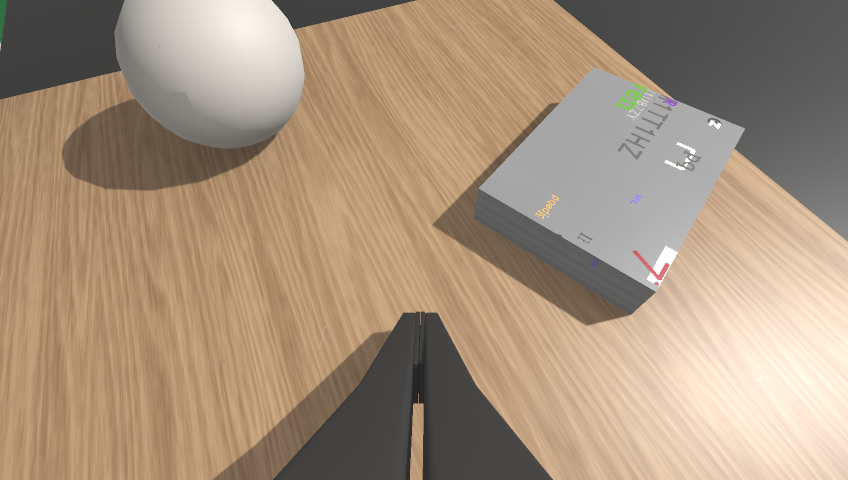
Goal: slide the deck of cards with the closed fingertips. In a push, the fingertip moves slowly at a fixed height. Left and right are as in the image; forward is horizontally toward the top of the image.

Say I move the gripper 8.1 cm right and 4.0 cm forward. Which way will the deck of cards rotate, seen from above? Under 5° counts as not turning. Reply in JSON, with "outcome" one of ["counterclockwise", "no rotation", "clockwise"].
{"outcome": "counterclockwise"}

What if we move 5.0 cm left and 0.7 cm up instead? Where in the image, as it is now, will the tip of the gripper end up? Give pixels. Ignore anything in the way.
(268, 321)
